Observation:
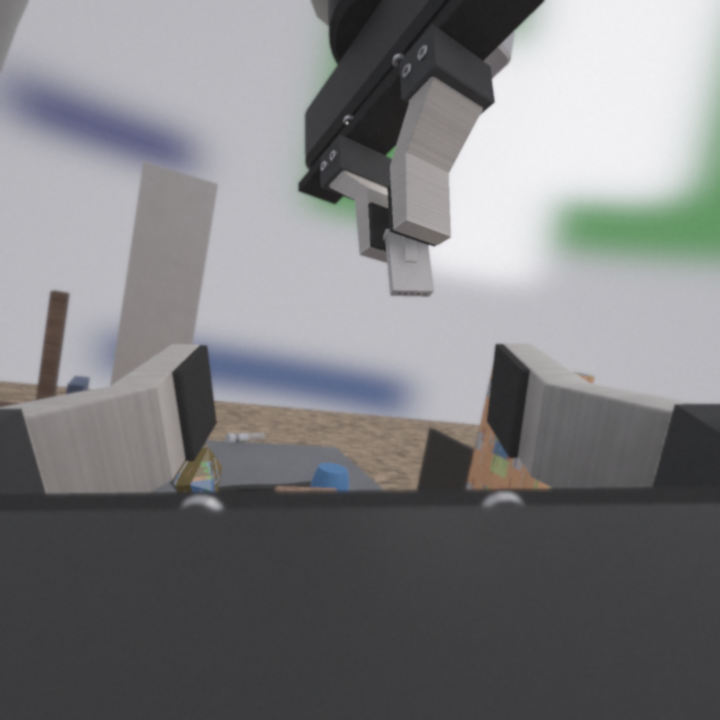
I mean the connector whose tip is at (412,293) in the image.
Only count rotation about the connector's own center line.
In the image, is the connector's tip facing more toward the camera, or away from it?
toward

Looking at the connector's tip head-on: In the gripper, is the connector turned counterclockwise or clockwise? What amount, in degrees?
counterclockwise, 23 degrees
